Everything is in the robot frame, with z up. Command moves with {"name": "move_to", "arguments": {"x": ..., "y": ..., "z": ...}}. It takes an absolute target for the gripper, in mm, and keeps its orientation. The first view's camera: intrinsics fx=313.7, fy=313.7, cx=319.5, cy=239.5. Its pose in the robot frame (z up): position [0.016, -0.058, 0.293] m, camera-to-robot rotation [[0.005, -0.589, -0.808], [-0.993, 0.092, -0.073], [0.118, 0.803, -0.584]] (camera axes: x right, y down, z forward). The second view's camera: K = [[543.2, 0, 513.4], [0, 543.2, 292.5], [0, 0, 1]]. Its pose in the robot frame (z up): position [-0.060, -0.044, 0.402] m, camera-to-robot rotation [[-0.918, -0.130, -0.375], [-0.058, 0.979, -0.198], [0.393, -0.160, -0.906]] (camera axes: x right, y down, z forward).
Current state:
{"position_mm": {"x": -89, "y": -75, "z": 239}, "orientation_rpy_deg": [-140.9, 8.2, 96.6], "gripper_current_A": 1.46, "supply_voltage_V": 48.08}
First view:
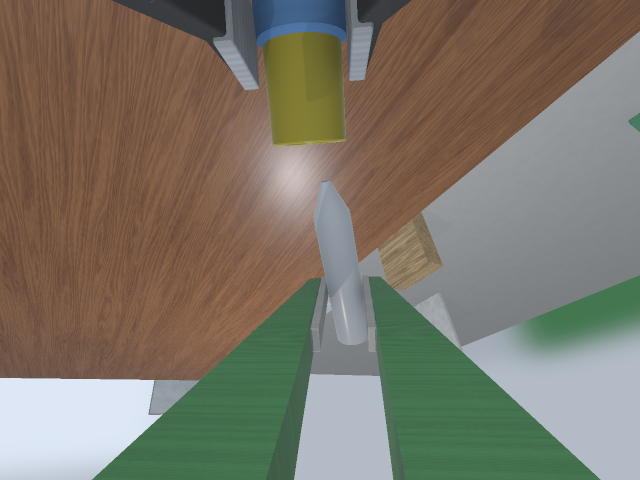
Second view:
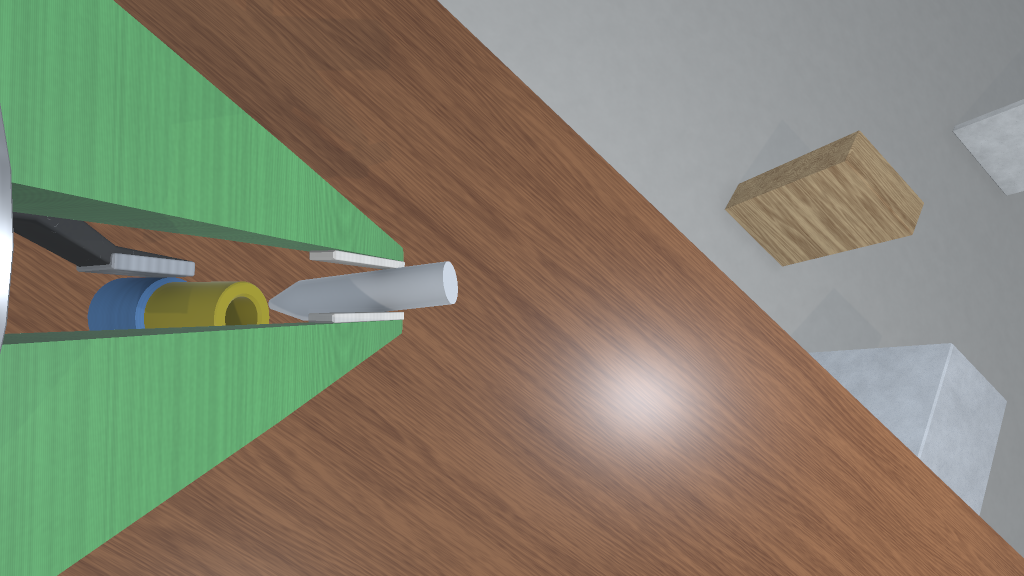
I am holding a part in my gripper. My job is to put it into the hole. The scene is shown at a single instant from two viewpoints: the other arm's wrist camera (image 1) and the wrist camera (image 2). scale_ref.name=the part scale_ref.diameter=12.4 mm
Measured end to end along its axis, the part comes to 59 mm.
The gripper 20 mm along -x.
{"name": "move_to", "arguments": {"x": -109, "y": -75, "z": 239}}
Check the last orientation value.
[-140.9, 8.2, 96.6]
